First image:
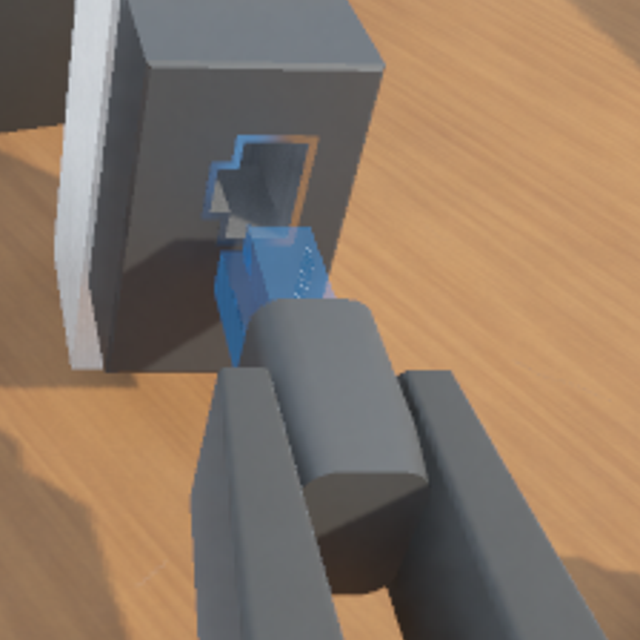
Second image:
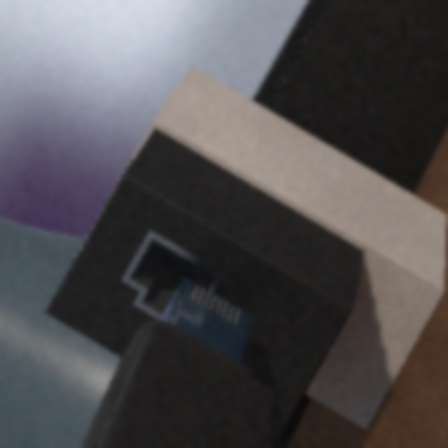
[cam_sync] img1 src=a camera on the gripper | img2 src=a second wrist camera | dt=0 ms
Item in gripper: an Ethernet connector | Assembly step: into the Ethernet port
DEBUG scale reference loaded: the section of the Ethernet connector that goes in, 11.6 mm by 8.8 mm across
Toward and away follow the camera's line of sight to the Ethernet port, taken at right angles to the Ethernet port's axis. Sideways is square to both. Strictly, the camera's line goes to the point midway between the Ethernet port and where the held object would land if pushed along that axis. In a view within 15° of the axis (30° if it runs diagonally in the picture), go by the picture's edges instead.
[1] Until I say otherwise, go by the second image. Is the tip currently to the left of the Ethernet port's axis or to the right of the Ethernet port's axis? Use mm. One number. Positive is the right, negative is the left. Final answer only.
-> 6.7

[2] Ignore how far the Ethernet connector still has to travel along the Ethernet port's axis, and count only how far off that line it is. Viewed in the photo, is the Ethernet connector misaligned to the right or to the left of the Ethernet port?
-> Right
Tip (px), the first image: (267, 269)
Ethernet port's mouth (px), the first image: (266, 191)
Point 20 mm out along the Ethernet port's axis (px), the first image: (311, 308)
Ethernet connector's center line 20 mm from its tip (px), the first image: (307, 399)
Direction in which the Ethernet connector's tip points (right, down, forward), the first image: [-0.05, -0.69, 0.72]
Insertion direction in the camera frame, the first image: [-0.07, -0.66, 0.74]
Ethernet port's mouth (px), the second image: (174, 278)
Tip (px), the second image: (207, 315)
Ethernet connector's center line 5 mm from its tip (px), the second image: (200, 335)
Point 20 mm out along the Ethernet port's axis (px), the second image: (137, 355)
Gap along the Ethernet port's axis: 4.7 mm
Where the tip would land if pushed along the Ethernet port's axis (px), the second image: (214, 298)
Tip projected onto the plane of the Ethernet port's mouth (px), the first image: (258, 244)
